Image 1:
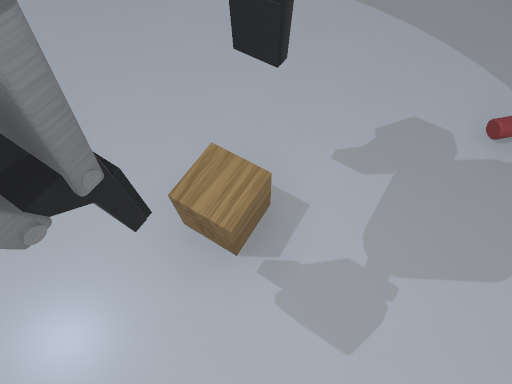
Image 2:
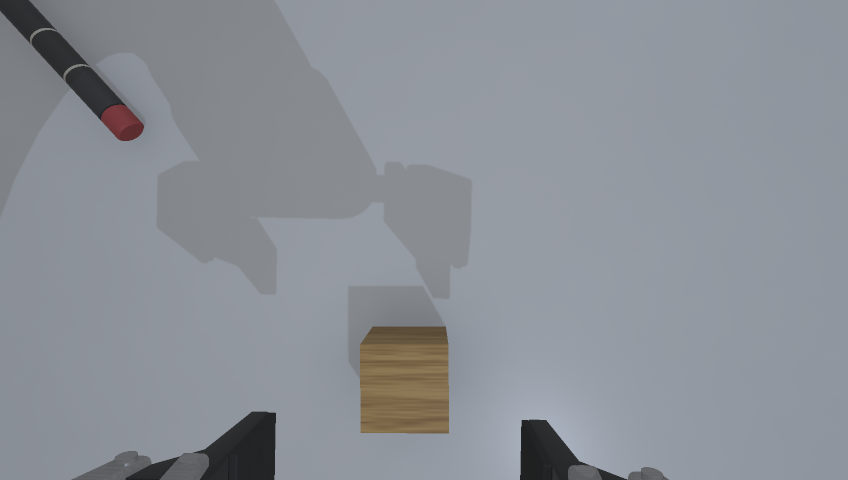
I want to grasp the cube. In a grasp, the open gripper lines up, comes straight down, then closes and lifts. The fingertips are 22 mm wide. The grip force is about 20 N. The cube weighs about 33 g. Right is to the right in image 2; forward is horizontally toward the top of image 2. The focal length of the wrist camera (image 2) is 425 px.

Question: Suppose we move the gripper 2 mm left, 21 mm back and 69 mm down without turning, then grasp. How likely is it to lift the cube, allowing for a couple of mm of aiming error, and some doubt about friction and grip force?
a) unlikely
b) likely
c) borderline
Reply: b
